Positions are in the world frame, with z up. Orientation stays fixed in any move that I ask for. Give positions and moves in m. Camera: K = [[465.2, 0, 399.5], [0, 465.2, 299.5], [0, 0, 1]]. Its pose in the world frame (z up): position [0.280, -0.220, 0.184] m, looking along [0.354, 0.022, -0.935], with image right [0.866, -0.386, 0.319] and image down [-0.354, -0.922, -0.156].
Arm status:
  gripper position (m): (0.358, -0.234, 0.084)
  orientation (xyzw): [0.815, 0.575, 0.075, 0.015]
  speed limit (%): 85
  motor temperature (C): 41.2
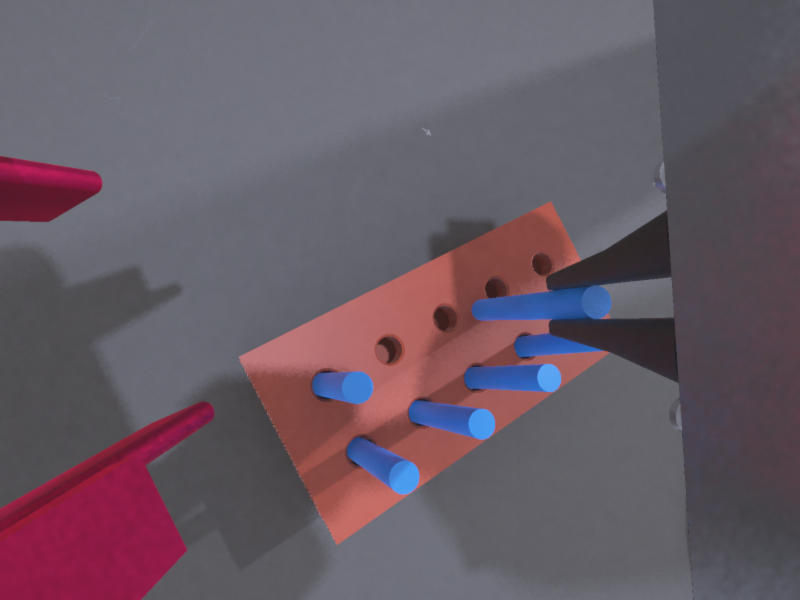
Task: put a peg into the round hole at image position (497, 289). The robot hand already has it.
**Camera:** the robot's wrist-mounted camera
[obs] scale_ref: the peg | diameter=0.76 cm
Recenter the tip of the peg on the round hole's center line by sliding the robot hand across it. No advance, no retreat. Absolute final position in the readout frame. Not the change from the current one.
(0.368, -0.229, 0.084)

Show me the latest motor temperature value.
41.2 C

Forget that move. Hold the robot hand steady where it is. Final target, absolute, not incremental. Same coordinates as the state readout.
(0.358, -0.234, 0.084)
